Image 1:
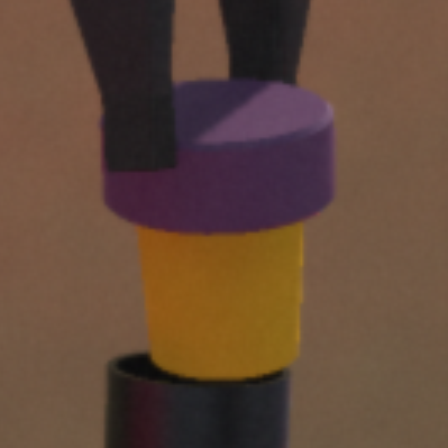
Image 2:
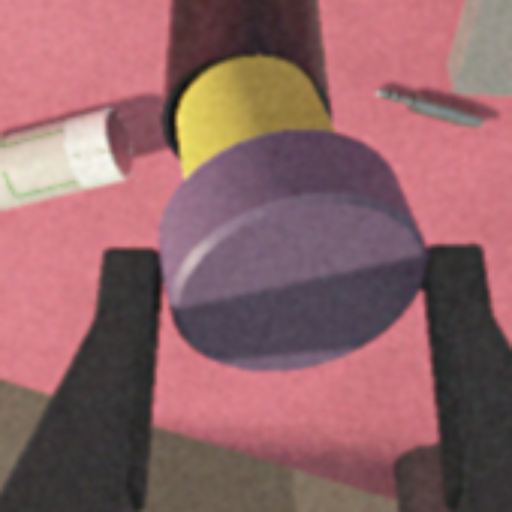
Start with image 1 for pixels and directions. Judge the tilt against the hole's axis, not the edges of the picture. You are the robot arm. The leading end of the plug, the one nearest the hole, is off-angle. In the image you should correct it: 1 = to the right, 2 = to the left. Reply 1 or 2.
2
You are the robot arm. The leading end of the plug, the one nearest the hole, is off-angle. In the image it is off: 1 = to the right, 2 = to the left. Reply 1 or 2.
1
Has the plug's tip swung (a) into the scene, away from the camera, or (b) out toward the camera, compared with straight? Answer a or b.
a
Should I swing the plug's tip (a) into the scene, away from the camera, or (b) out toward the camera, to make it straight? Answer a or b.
b
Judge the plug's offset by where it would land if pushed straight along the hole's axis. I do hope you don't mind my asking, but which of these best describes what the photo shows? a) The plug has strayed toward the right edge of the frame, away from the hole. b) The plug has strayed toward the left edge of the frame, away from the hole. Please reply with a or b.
a
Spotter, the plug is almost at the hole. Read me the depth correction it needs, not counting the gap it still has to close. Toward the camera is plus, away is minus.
-2 mm
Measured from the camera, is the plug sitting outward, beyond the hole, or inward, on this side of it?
Inward
